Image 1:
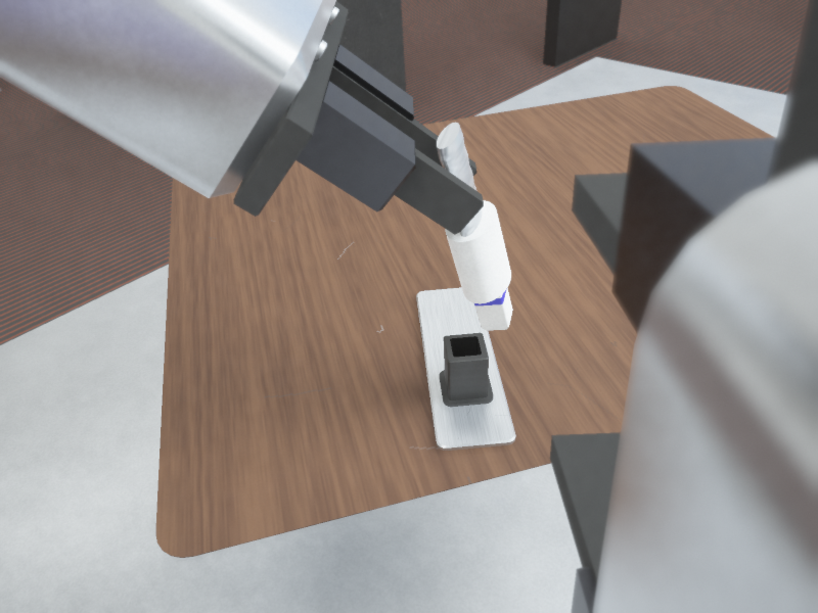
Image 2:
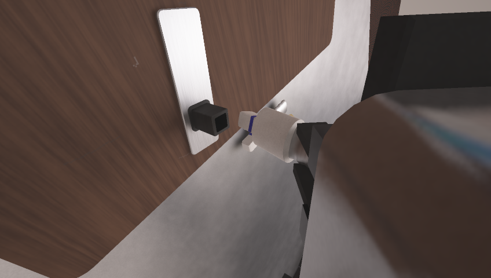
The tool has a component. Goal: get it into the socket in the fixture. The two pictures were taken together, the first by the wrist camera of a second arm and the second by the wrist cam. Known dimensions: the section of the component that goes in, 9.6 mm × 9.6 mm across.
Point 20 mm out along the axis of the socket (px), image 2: (246, 131)
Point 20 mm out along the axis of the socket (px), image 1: (465, 300)
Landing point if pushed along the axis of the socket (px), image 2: (233, 114)
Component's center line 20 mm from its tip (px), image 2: (265, 128)
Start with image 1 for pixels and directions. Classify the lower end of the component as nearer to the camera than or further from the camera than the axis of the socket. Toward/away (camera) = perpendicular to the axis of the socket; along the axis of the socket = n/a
Further
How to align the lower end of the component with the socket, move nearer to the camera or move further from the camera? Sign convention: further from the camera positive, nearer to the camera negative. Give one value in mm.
-2.6
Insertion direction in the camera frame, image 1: [0.06, 0.79, 0.61]
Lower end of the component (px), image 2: (243, 117)
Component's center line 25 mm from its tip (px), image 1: (482, 262)
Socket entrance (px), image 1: (465, 346)
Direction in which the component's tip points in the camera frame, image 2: [-0.62, -0.36, 0.70]
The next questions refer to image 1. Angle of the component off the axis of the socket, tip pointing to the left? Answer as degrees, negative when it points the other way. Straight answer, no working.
-13.1
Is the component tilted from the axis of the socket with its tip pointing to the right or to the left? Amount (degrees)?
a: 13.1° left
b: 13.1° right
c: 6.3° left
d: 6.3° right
b
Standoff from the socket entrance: 8.9 mm
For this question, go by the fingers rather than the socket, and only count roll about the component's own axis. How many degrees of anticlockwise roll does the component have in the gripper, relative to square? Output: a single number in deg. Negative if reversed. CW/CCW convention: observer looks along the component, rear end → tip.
-15.8
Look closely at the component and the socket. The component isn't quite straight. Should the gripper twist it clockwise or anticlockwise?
anticlockwise
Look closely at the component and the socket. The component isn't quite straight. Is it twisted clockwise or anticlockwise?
clockwise
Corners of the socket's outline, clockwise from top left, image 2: (214, 118), (225, 112), (227, 126), (216, 132)
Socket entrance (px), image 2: (221, 122)
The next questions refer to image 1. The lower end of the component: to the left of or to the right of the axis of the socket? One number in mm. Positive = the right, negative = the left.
10.9
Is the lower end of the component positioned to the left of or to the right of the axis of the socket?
Right
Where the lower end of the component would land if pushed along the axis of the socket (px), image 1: (497, 342)
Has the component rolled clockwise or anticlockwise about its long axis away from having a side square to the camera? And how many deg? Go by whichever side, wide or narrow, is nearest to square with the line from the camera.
Clockwise, 18.5°
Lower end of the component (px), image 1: (498, 322)
